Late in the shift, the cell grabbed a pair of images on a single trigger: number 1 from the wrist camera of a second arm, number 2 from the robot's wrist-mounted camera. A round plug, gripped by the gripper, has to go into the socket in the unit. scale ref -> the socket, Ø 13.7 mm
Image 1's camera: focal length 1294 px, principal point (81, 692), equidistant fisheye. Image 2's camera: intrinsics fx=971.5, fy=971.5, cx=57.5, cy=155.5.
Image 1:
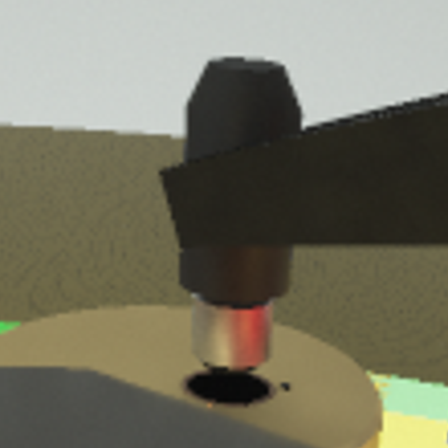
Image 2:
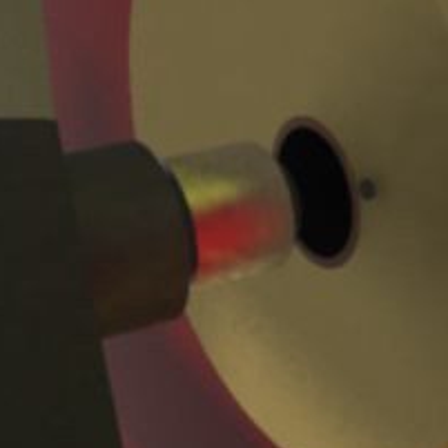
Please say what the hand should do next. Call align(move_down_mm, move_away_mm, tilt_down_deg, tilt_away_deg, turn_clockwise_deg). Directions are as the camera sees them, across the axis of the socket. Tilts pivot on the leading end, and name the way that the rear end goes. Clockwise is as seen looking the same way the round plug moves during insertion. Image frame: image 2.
align(0.0, 0.0, 0, 0, 0)
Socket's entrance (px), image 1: (228, 387)
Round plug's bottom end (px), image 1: (229, 363)
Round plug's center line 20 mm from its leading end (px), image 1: (236, 248)
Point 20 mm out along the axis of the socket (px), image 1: (235, 273)
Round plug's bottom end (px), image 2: (275, 200)
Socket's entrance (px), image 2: (312, 192)
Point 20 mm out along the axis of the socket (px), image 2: (131, 234)
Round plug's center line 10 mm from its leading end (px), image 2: (185, 221)
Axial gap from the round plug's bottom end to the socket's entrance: 4.3 mm
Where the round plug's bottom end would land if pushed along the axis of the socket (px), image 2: (312, 192)
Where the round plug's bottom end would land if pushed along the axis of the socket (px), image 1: (228, 387)
